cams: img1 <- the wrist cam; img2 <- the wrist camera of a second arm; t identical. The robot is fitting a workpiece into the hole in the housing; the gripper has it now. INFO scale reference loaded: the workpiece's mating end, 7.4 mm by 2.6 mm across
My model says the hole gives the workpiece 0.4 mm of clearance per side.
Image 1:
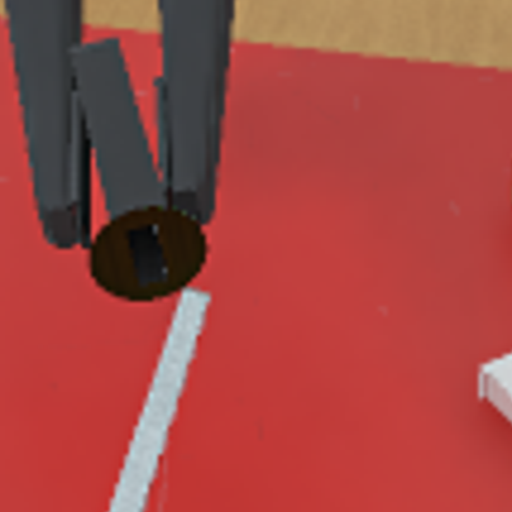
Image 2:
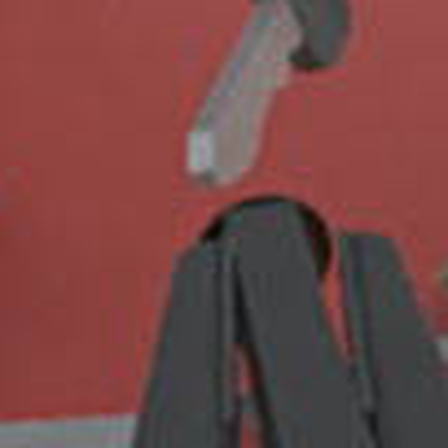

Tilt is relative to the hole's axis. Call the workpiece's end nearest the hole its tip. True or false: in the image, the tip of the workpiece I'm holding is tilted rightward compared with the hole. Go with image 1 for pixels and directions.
True
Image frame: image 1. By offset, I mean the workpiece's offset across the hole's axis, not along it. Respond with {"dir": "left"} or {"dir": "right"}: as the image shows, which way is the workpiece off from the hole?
{"dir": "right"}
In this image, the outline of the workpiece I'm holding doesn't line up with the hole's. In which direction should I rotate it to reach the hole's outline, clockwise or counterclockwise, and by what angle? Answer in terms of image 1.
Counterclockwise, 19°.
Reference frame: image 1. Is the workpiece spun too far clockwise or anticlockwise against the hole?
clockwise
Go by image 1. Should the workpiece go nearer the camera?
No
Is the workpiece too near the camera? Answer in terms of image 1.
Yes
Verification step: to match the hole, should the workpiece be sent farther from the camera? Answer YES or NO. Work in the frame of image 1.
YES
